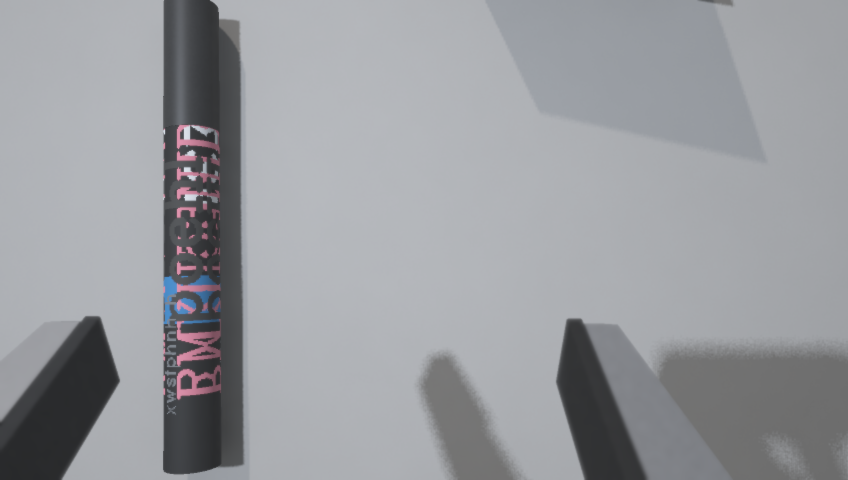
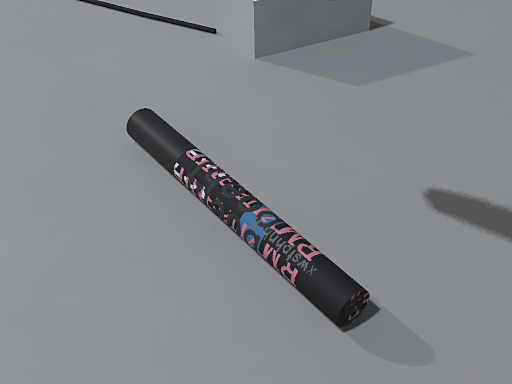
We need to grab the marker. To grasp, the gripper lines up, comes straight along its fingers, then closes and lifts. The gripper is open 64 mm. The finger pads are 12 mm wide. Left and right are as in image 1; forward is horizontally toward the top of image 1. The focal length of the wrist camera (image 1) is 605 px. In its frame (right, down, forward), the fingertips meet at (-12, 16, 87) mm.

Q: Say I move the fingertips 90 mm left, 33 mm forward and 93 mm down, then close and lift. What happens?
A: A finger hits the marker on the way in.
